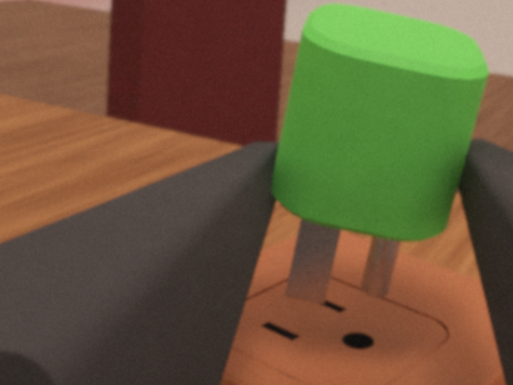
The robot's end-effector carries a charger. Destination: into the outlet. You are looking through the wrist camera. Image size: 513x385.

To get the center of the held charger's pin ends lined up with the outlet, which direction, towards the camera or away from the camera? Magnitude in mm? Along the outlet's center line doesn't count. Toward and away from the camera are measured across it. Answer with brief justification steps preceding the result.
Tip at (338,283), outlet at (329,327)
Gap along the axis ≈ 7.5 mm
Pushed straight in, it lands at (335,326)
Its miss has a component of 2.3 px away from the camera
Scale that way ≈ 3.03 px/mm
Offset = 2.3 / 3.03 = 0.8 mm
Answer: 0.8 mm towards
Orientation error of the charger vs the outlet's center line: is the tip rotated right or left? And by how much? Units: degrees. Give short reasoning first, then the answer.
Tip at (338,283)
30 mm back along its center line: (378,115)
If it were straight, that would be at (355,105)
The difference has a component of 23.6 px right
At about 6.4 px/mm, that's 23.6 / 6.4 = 3.7 mm
Its rear end leans asin(3.7 / 30) = 7° that way, so its tip points left
Answer: 7° left
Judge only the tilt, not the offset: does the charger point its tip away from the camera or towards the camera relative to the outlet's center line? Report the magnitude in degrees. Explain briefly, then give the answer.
If it were straight, the charger would be seen about 65° from end-on
It's seen about 58° from end-on
Its rear end leans 65 - 58 = 7° towards the camera, so its tip points away from the camera
Answer: 7° away
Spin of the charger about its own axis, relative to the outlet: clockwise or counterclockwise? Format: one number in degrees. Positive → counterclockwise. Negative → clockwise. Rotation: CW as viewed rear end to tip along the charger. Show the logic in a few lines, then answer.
Across its tip, its midline runs from (289,273) to (387,293)
Matched to the outlet, that would run from (301,260) to (378,307)
So it's rolled about 34° counterclockwise
Answer: 34
